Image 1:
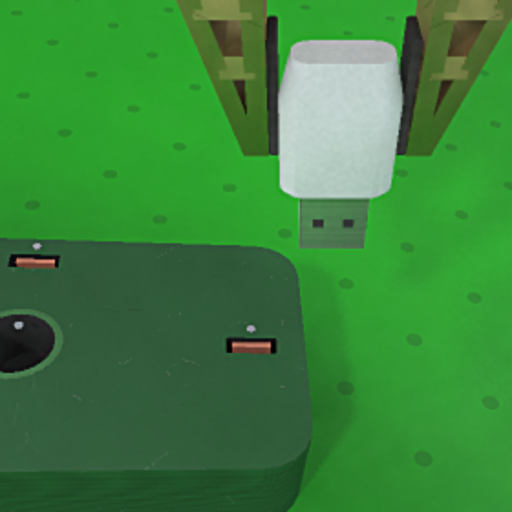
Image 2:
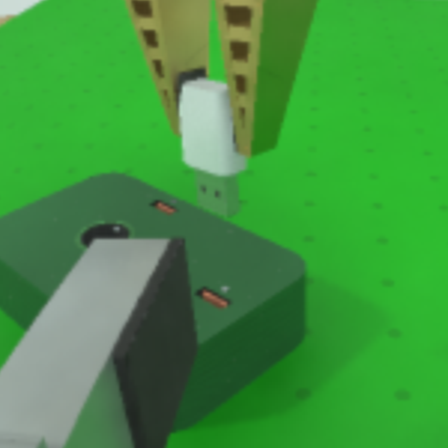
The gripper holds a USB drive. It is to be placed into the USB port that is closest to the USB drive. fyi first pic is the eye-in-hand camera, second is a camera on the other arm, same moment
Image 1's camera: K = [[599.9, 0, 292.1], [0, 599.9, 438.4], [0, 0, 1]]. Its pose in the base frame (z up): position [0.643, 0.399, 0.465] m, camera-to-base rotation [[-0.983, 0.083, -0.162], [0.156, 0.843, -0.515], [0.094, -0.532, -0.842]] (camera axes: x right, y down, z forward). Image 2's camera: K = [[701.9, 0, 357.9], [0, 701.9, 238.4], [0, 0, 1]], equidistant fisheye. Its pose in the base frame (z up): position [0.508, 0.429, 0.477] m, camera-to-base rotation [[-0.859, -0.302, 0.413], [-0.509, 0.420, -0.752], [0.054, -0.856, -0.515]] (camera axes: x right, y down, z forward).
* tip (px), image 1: (331, 241)
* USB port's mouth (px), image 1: (251, 345)
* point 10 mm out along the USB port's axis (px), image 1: (253, 316)
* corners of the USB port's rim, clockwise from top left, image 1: (226, 337), (276, 338), (277, 353), (226, 353)
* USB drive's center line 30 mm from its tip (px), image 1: (342, 71)
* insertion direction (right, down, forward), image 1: [-0.09, 0.53, 0.84]
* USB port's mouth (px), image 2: (212, 297)
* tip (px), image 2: (219, 209)
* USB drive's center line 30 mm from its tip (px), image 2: (209, 95)
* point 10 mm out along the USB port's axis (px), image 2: (210, 270)
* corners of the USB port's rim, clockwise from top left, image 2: (192, 293), (204, 286), (233, 302), (221, 309)
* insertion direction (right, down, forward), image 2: [-0.05, 0.86, 0.51]
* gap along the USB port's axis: 0.0383 m
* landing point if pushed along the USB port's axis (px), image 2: (226, 327)
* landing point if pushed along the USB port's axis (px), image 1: (307, 370)

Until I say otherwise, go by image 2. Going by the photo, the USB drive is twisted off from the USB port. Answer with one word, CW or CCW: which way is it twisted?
CW

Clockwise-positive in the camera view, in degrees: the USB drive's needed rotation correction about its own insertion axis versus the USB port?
-4°

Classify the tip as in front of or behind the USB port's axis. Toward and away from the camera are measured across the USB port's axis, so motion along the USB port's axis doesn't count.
in front

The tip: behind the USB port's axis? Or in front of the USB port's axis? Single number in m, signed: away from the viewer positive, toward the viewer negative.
-0.0149

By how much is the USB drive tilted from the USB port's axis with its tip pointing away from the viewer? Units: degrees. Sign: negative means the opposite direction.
-5

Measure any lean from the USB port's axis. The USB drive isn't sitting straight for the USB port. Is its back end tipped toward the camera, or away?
Away

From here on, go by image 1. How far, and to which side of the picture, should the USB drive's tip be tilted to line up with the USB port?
5° to the left
